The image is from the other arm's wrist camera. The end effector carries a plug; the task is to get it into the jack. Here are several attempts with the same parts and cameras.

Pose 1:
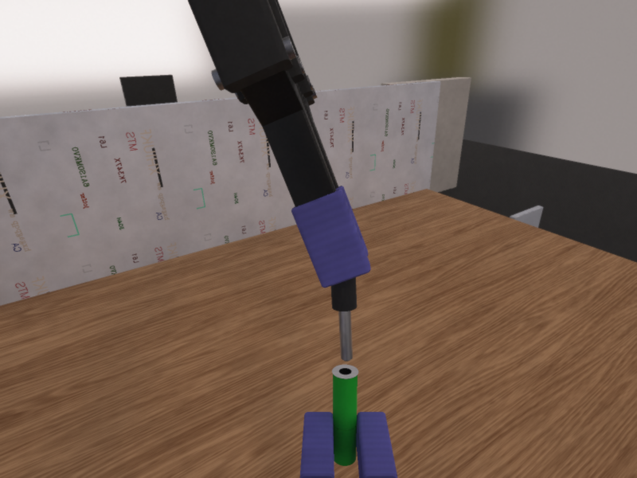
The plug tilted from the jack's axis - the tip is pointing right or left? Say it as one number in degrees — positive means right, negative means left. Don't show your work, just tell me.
3.0
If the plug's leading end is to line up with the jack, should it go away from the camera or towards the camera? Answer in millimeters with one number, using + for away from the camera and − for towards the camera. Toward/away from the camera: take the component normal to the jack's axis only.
1.9

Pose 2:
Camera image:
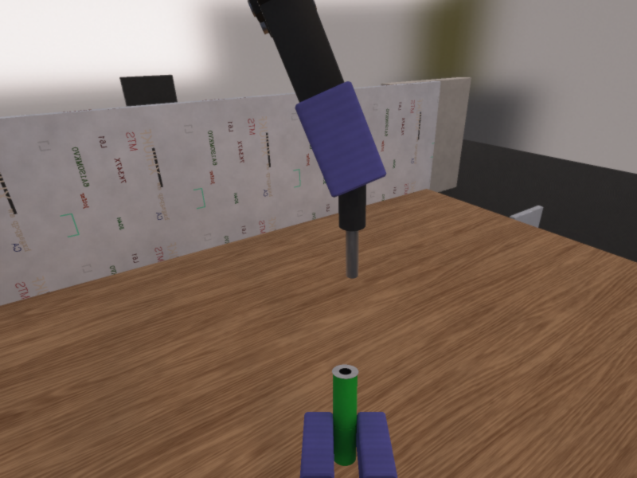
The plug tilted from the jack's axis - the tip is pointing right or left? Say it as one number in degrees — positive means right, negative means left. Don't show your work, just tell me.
0.7

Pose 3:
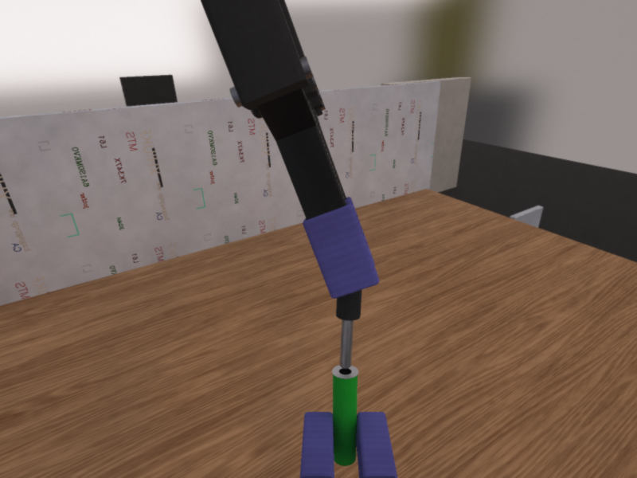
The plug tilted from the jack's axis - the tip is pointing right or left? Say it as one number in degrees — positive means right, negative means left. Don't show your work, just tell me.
-2.4
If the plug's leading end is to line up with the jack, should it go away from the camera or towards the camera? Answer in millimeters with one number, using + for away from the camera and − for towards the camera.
0.0

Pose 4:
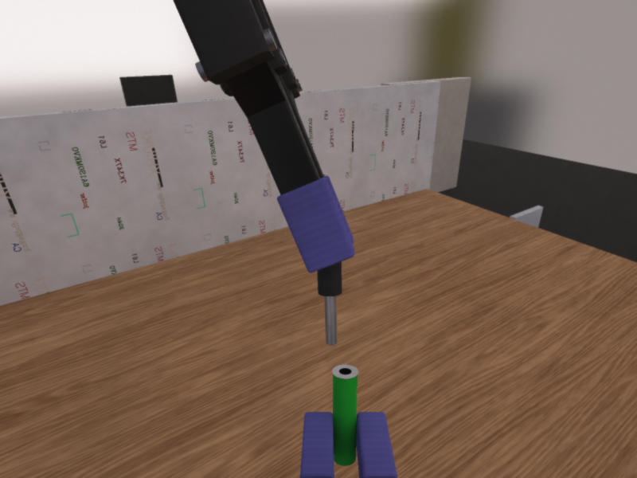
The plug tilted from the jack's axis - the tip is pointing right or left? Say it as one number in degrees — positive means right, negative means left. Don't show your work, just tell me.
1.9
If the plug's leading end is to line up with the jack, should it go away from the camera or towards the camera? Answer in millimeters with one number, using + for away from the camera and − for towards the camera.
-2.1

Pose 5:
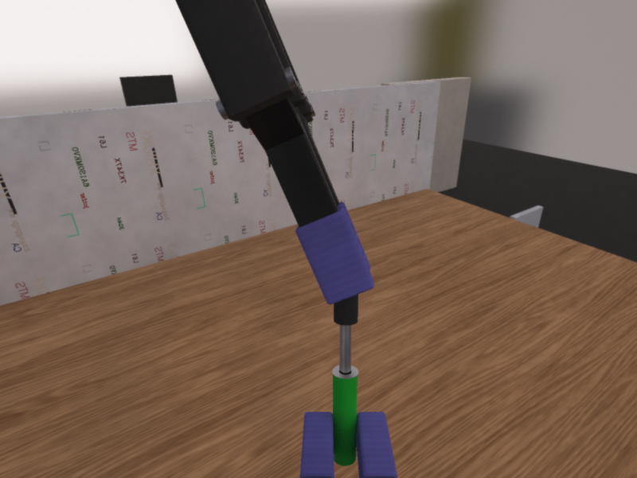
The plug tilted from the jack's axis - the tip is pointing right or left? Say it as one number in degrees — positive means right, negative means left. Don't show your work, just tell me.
0.0
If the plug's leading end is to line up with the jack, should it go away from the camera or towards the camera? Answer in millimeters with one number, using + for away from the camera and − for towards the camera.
0.0

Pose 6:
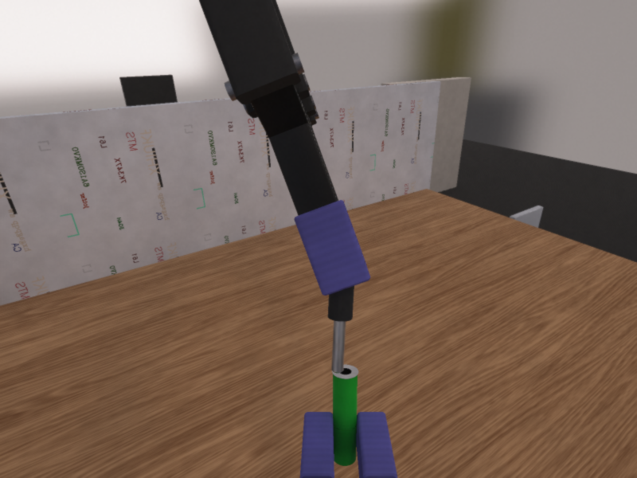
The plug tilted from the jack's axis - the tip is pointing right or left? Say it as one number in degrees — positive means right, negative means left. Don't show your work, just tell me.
-2.5
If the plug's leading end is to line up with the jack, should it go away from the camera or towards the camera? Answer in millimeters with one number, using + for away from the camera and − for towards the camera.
3.2
